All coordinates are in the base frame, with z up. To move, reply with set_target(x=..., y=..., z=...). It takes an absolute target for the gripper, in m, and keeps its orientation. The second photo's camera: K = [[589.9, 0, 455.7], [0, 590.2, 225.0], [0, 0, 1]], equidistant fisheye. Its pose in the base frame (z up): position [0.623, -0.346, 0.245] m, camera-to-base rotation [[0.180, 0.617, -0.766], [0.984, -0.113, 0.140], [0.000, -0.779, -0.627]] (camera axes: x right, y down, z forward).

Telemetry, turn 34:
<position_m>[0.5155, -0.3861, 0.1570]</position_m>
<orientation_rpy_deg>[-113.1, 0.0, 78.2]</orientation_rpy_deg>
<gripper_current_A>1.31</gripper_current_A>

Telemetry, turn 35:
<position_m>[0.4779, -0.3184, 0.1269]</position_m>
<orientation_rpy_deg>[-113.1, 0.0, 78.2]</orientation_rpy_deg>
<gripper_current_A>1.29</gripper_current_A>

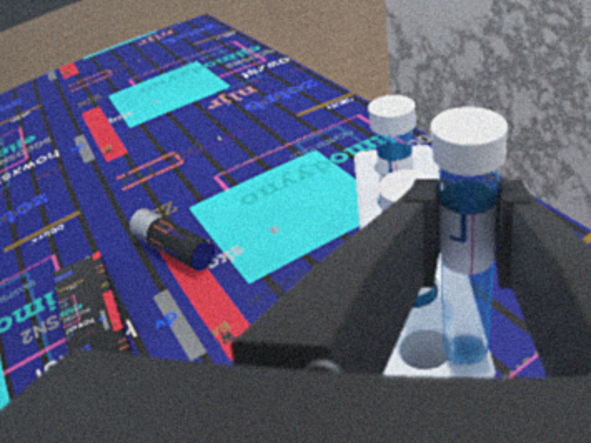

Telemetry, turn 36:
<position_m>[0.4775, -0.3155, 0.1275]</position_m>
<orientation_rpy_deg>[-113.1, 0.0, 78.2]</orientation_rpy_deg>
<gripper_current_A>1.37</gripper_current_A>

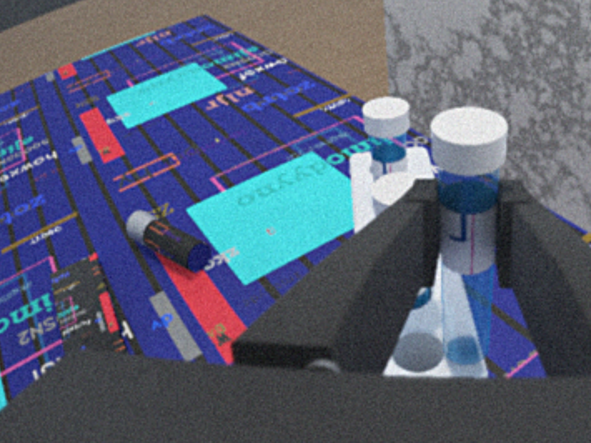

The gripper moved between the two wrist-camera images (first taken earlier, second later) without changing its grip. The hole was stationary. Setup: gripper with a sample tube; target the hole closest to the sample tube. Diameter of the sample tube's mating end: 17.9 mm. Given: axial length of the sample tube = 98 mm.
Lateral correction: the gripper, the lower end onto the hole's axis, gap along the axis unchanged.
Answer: set_target(x=0.4735, y=-0.3338, z=0.1275)
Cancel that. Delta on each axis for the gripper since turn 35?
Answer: [-0.0004, 0.0029, 0.0006]
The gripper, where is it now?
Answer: [0.4775, -0.3155, 0.1275]
